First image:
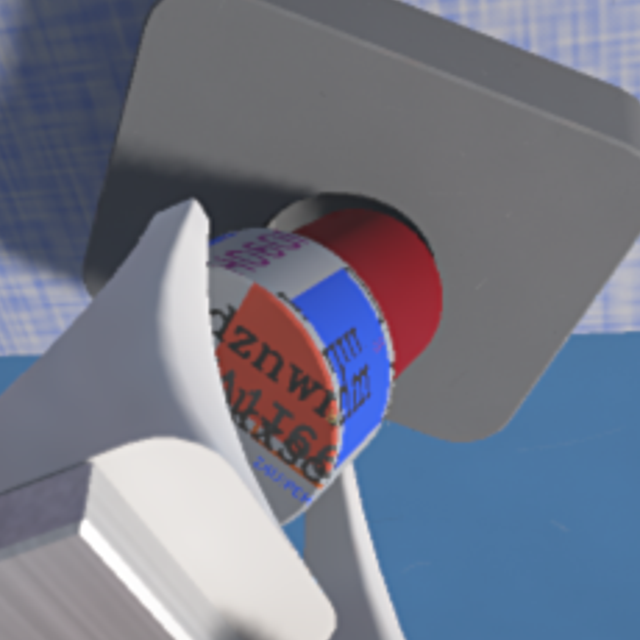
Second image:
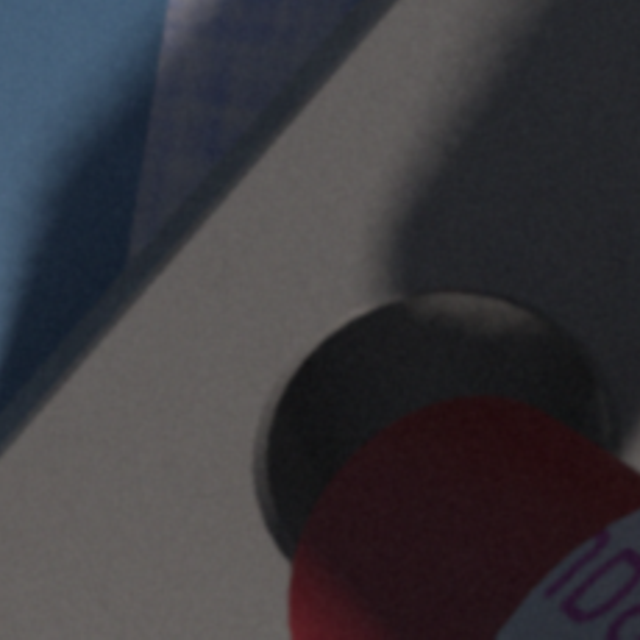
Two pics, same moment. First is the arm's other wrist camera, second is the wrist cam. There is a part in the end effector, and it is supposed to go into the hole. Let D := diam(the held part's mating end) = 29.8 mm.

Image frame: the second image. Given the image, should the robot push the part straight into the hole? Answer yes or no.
No. Tilt the part's back end 24.3° left and 7.1° away from the camera, pivoting on its tip. Shift the part 5 mm towards the camera. Then slide it straight in.

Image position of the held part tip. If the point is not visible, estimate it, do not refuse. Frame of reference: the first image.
[363, 290]

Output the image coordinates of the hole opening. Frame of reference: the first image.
[342, 271]

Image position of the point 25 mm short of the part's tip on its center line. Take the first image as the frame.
[307, 330]

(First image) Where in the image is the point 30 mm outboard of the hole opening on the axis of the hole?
[317, 379]

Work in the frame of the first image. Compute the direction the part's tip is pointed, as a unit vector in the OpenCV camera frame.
[0.44, -0.31, 0.85]

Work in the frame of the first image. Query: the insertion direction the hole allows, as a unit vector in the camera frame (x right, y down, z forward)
[0.20, -0.65, 0.73]

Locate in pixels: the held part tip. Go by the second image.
[443, 554]

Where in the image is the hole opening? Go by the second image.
[441, 458]

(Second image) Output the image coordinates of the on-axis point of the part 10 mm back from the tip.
[493, 598]

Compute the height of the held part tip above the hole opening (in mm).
8

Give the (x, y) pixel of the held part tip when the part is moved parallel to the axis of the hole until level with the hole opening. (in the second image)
[443, 508]

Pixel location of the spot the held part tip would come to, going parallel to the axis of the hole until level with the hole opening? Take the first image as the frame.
[368, 264]

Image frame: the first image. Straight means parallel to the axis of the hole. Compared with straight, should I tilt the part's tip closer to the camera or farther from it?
Closer to the camera.

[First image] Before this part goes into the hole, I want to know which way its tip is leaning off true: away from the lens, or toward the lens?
Away from the lens

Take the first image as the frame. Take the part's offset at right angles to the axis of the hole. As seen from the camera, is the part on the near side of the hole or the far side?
near

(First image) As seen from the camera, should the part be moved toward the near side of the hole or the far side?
far
